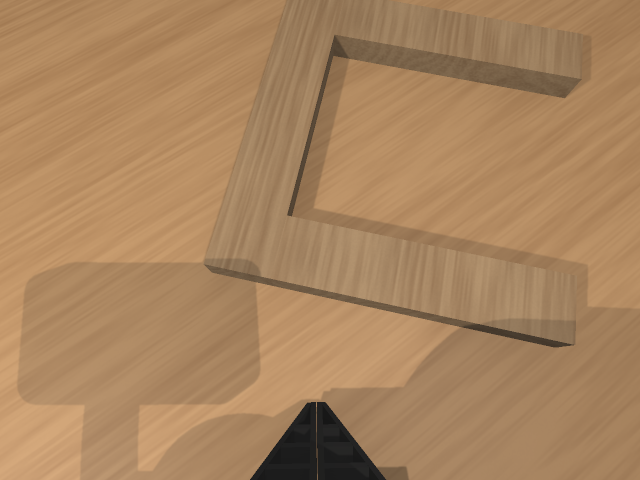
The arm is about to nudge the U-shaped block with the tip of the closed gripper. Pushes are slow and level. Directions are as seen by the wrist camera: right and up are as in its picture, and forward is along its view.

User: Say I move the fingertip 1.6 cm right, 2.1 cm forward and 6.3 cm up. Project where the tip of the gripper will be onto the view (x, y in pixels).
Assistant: [355, 239]

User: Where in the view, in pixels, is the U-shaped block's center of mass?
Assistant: [377, 139]

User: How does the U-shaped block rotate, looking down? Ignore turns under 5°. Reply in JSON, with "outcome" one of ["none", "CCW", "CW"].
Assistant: {"outcome": "none"}

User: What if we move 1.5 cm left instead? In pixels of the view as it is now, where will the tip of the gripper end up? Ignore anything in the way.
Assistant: [274, 410]

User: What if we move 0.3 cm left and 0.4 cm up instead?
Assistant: [307, 399]
